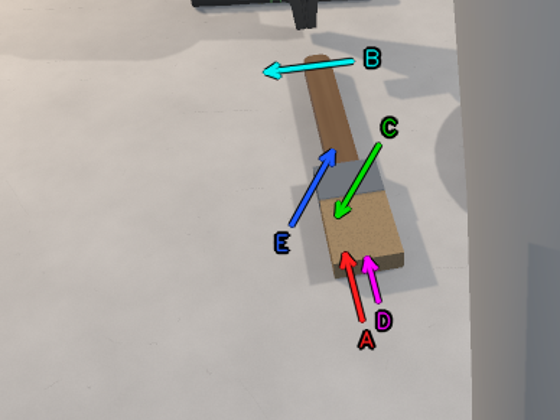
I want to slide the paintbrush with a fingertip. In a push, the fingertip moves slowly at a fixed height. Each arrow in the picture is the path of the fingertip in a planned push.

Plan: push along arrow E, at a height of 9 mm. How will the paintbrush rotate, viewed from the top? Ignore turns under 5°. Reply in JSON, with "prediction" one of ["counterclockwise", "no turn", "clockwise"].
{"prediction": "no turn"}
